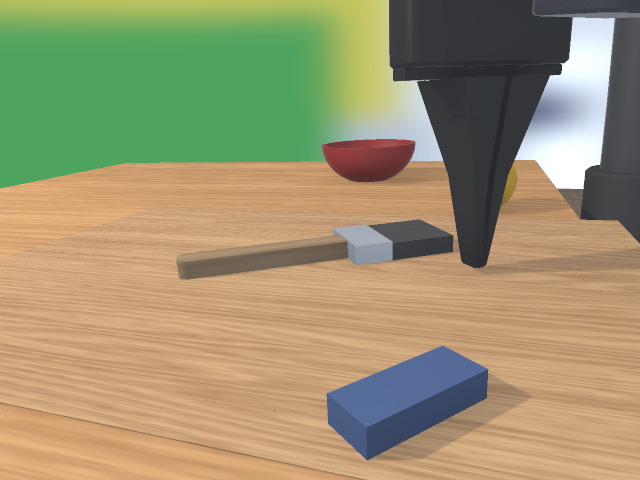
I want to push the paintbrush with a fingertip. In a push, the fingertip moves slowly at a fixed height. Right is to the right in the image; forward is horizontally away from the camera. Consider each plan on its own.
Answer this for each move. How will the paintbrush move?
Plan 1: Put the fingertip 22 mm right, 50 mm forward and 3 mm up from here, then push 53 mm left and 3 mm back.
It slides along with almost no turn.
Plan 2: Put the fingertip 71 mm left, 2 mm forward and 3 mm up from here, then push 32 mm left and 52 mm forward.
It slides, and turns clockwise by about 25° (seen from above).
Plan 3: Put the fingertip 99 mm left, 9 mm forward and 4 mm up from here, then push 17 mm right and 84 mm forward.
It slides, and turns clockwise by about 50° (seen from above).
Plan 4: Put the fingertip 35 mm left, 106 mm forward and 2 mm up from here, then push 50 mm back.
It slides, and turns clockwise by about 15° (seen from above).
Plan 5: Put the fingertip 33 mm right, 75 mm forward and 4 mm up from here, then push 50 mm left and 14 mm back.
It slides along with almost no turn.
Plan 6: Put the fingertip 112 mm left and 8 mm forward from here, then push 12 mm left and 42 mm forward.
It slides, and turns clockwise by about 20° (seen from above).
